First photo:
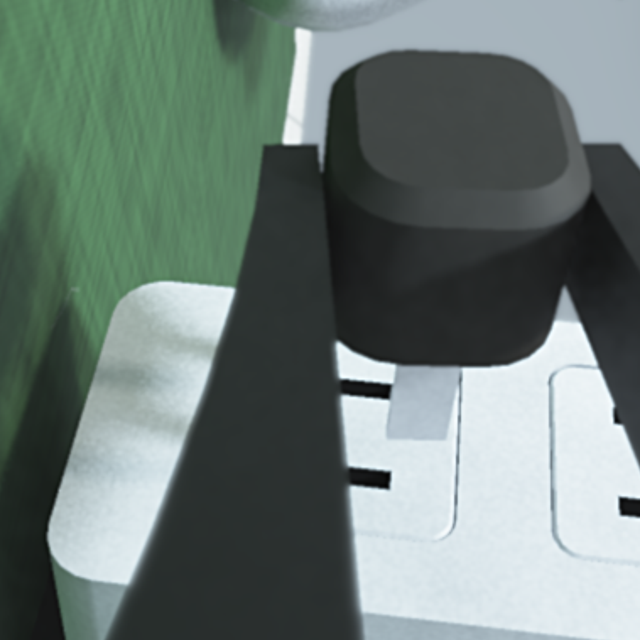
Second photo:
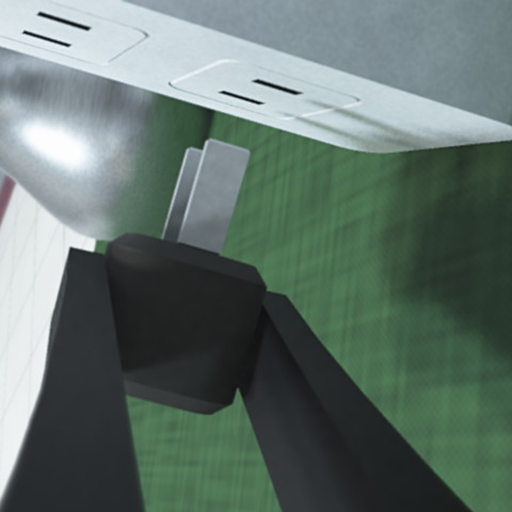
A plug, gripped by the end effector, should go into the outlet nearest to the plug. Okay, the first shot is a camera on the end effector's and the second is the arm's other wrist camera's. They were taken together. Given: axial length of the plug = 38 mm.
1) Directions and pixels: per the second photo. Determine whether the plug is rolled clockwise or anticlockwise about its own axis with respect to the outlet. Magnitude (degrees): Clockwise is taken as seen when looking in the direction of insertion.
anticlockwise, 8°
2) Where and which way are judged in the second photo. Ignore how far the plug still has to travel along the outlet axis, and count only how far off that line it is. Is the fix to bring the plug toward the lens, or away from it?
Away from the lens, 3.2 mm.
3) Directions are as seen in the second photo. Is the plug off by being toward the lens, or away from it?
Toward the lens, 3.2 mm.
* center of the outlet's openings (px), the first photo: (362, 431)
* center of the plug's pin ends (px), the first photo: (410, 390)
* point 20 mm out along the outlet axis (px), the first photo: (372, 312)
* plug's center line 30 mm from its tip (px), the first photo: (447, 183)
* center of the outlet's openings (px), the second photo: (258, 92)
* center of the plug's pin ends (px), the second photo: (217, 148)
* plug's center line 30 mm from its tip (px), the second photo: (162, 340)
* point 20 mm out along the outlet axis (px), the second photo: (226, 221)
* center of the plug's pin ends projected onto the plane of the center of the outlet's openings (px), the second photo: (233, 82)
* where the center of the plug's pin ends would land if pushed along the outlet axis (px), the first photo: (403, 447)
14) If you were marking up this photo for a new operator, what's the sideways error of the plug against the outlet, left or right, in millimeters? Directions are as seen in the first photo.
Right, 4.9 mm
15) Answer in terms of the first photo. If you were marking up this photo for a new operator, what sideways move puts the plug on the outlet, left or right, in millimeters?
Left, 4.9 mm
